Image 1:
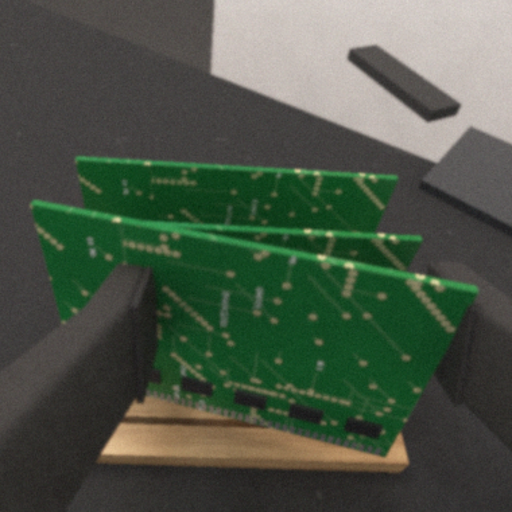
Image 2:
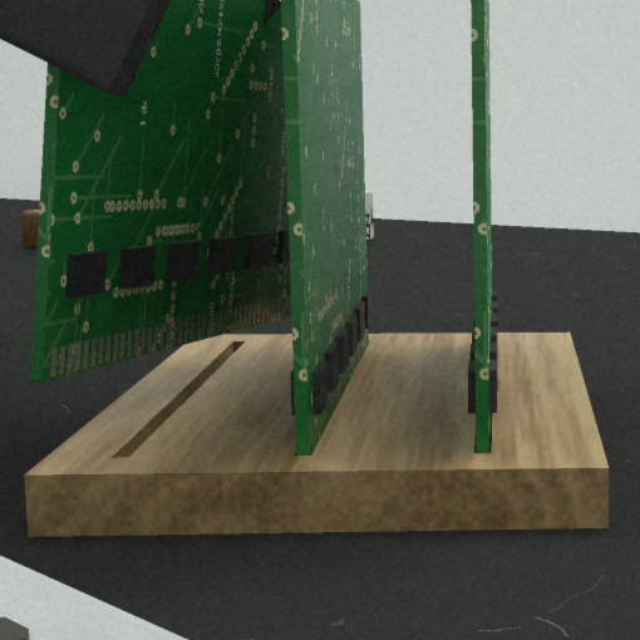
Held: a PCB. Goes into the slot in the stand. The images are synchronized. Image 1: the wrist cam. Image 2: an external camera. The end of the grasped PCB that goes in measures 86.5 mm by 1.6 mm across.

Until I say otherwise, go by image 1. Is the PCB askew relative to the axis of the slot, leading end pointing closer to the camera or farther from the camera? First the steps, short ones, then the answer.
Leading end at (223, 413)
50 mm back along its center line: (233, 292)
If it were straight, that would be at (240, 314)
The difference has a component of 21.5 px farther from the camera
At about 4.18 px/mm, that's 21.5 / 4.18 = 5.1 mm
Its top leans asin(5.1 / 50) = 6° that way, so its leading end points closer to the camera
=> Closer
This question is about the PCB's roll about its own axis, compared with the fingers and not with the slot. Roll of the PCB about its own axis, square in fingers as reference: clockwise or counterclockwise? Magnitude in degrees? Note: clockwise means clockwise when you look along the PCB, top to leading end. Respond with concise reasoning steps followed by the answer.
Across its leading end, its midline runs from (84, 378) to (377, 453)
Square in the fingers, that would run from (72, 409) to (372, 418)
So it's rolled about 13° clockwise
=> Clockwise, 13°
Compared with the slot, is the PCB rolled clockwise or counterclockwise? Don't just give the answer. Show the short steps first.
Across its leading end, its midline runs from (84, 378) to (377, 453)
Matched to the slot, that would run from (71, 409) to (372, 417)
So it's rolled about 13° clockwise
=> Clockwise
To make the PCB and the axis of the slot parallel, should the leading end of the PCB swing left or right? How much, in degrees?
Left, 2°
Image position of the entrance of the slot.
(222, 423)
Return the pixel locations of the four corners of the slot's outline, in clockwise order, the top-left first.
(74, 413), (366, 424), (368, 432), (72, 421)
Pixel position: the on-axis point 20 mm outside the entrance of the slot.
(227, 393)
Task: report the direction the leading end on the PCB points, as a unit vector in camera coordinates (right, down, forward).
[-0.05, 0.80, 0.60]
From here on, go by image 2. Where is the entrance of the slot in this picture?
(190, 388)
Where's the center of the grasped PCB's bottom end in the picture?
(188, 342)
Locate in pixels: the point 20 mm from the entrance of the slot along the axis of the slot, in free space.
(184, 254)
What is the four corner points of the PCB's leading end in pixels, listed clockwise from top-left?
(38, 378), (284, 315), (292, 316), (51, 380)
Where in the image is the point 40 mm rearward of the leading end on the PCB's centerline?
(207, 68)
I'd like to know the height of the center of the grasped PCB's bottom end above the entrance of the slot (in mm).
7.0 mm
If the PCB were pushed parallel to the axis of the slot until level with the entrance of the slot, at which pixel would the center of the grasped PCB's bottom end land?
(190, 388)
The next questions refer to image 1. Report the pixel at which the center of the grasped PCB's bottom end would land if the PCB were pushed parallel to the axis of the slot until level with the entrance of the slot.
(221, 423)
